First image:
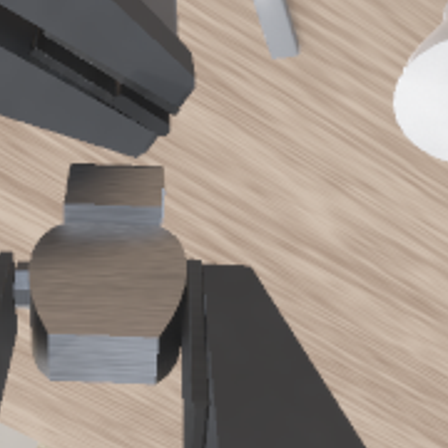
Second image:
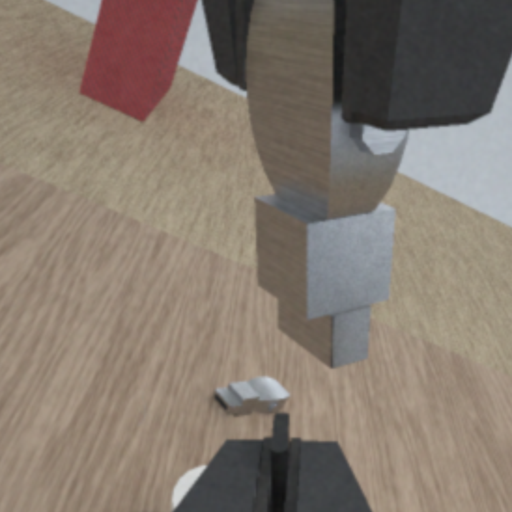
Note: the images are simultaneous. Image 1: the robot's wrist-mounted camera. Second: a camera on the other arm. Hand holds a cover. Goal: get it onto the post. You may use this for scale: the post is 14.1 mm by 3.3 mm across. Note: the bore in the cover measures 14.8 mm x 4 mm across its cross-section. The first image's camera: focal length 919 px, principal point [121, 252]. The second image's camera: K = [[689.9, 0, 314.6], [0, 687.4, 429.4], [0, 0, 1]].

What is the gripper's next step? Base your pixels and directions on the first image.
Turn the cover 32° clockwise, as seen from its tail end. Shift the cover 4.4 mm right and 6.1 mm to the near side. Then push it straight on.
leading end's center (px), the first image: [116, 181]
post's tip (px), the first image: [142, 116]
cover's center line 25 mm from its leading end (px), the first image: [111, 245]
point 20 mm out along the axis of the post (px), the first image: [140, 156]
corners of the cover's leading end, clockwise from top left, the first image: [69, 162], [164, 165], [162, 200], [69, 197]
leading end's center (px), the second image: [321, 343]
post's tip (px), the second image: [280, 431]
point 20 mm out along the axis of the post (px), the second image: [279, 338]
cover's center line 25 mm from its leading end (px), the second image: [323, 202]
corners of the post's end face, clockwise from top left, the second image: [274, 412], [290, 412], [287, 451], [269, 451]
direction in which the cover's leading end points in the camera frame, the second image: [-0.01, 0.83, 0.55]
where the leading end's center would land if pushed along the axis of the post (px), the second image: [318, 433]
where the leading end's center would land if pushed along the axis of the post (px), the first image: [120, 141]
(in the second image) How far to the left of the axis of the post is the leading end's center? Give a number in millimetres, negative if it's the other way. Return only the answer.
-7.5
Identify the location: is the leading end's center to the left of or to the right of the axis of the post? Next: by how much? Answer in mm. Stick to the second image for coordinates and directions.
7.5 mm right
